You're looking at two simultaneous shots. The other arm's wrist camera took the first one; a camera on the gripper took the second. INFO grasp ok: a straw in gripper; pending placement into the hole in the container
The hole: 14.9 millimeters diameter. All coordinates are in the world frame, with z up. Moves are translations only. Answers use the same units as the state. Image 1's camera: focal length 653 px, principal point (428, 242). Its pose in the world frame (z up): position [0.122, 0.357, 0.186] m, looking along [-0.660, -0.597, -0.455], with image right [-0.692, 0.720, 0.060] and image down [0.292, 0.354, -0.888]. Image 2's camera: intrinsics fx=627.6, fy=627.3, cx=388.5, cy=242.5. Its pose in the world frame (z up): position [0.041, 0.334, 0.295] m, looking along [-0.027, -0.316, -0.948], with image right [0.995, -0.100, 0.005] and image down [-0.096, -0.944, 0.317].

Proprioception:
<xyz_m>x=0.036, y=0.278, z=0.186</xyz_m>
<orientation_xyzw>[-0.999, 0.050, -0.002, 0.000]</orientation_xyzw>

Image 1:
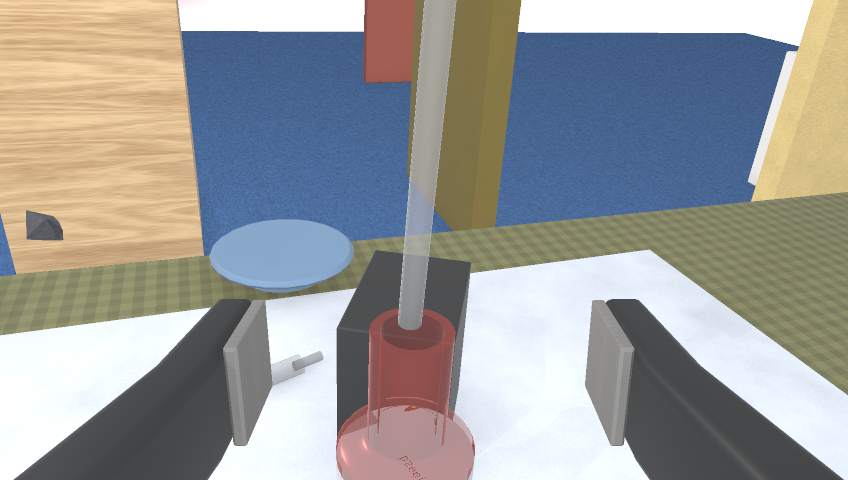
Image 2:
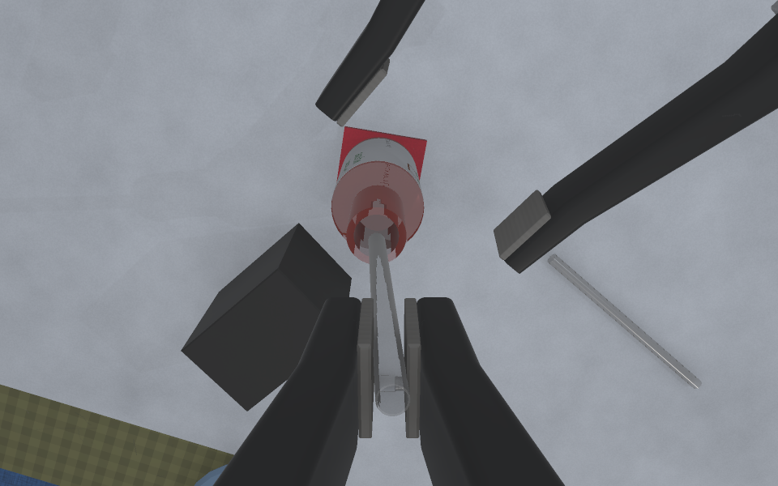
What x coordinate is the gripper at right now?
0.036
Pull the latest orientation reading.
[-0.999, 0.050, -0.002, 0.000]
